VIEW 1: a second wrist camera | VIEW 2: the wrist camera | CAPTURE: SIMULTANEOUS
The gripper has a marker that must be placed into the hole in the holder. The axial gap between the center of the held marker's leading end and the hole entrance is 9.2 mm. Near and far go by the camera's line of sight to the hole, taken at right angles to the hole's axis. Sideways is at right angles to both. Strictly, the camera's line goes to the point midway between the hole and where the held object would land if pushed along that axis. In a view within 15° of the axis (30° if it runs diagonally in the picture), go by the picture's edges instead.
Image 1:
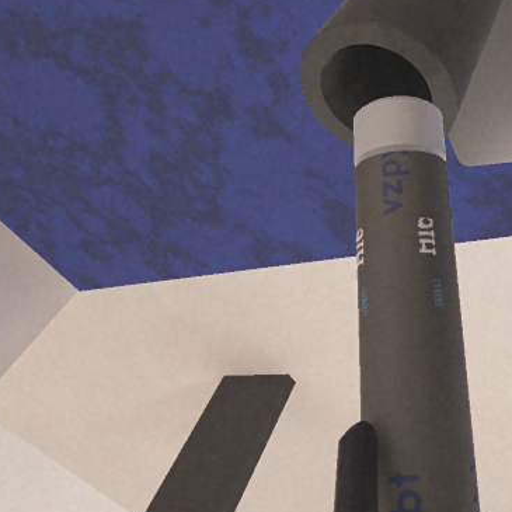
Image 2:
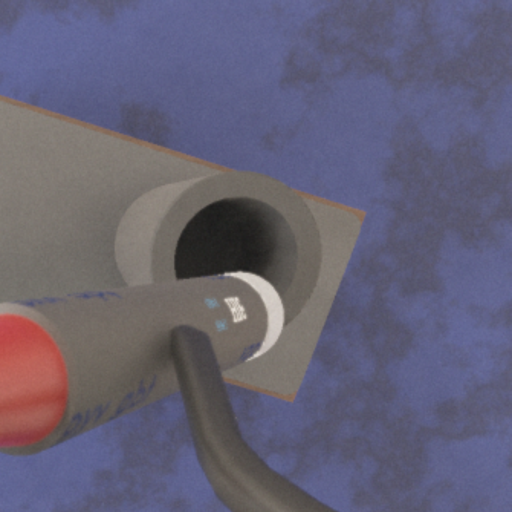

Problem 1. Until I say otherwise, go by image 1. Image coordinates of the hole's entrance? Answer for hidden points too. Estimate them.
(375, 96)
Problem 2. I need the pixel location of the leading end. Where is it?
(397, 114)
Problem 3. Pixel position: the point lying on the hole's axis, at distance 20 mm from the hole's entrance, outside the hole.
(331, 170)
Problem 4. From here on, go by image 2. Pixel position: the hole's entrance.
(235, 259)
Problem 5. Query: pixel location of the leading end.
(241, 315)
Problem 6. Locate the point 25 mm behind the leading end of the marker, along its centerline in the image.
(182, 332)
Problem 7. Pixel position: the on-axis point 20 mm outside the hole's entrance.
(271, 267)
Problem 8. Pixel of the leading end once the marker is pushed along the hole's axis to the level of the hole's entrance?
(226, 308)
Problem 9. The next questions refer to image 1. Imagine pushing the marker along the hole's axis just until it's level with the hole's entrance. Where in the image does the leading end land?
(414, 82)
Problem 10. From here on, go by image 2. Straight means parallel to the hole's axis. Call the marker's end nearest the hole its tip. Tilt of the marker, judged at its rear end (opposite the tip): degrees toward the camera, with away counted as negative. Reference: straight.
31°
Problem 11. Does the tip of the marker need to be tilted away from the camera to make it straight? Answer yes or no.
no
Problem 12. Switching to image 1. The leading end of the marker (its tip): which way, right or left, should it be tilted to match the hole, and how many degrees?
Right, 28°
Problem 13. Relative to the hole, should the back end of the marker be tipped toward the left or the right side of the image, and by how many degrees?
Toward the left side, 28 degrees
